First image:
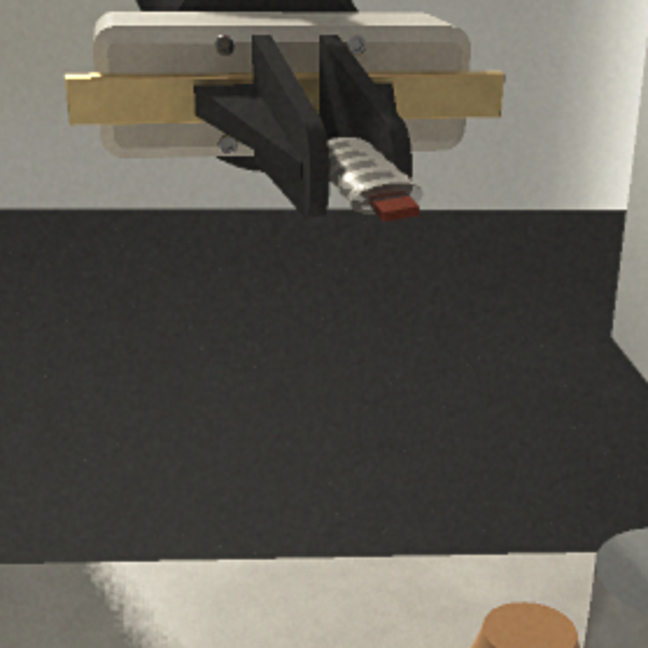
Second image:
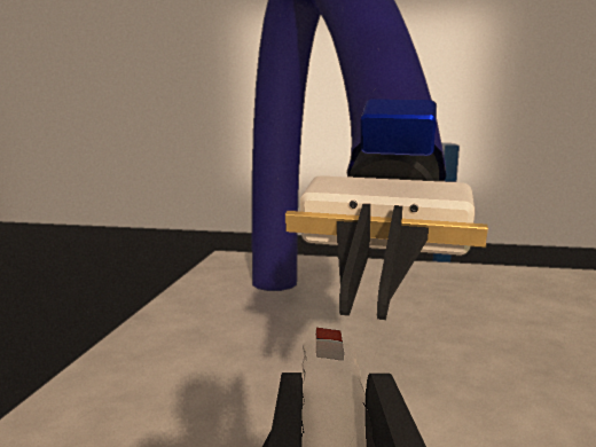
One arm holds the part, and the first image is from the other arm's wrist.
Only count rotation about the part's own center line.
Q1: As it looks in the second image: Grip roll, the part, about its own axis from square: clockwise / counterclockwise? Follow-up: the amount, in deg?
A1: Clockwise, 7.8°

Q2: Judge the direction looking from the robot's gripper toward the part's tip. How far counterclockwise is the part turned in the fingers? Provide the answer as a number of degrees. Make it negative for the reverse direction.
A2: -7.8

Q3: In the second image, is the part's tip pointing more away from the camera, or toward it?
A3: Away

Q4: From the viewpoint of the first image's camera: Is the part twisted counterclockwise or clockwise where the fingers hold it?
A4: Counterclockwise
